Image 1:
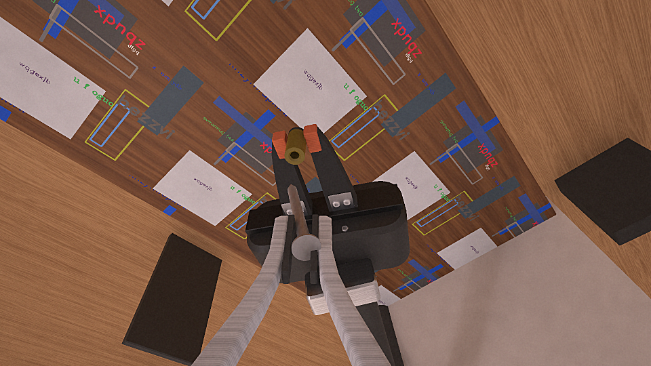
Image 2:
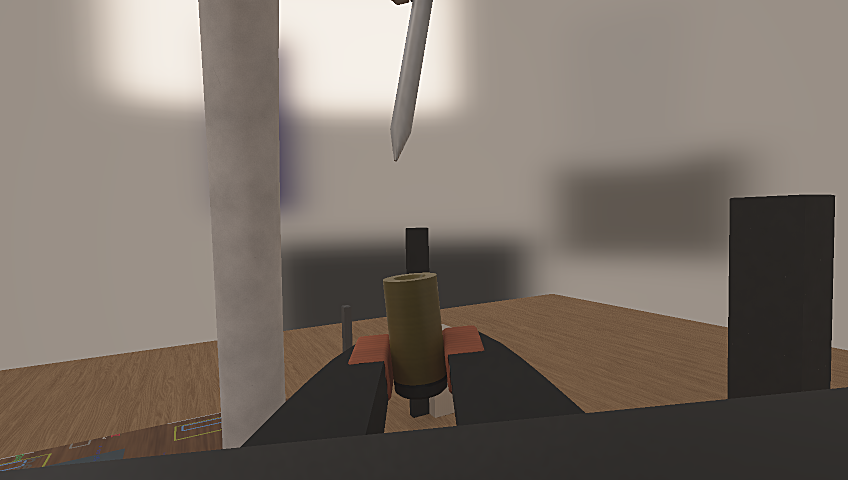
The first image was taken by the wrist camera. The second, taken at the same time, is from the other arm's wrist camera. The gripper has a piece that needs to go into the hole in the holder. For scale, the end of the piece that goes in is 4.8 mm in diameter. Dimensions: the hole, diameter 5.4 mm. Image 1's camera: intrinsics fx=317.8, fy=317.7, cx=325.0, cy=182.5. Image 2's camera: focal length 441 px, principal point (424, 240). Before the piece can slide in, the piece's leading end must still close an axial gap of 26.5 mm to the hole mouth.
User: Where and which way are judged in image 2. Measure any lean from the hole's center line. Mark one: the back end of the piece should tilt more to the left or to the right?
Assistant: left
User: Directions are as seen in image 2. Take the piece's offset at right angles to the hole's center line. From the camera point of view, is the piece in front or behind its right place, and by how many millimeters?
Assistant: In front, 1 mm
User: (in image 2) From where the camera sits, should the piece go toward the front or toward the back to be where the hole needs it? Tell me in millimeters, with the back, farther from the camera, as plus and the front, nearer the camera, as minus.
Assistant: +1 mm
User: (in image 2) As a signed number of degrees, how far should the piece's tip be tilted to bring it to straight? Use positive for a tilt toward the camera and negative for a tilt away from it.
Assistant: -13°
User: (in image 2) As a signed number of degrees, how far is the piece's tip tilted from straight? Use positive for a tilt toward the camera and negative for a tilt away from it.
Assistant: +13°
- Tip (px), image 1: (290, 184)
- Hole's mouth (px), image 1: (294, 156)
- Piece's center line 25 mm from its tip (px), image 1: (295, 203)
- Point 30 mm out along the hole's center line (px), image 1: (290, 187)
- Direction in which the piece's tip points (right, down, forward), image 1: [-0.19, -0.35, 0.92]
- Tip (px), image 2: (395, 160)
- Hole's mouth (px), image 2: (409, 277)
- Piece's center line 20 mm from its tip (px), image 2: (409, 79)
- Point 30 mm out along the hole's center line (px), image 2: (395, 145)
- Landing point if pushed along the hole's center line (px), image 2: (408, 277)
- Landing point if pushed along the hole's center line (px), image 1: (294, 158)
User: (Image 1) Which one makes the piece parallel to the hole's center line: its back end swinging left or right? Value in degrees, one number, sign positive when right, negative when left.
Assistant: -8
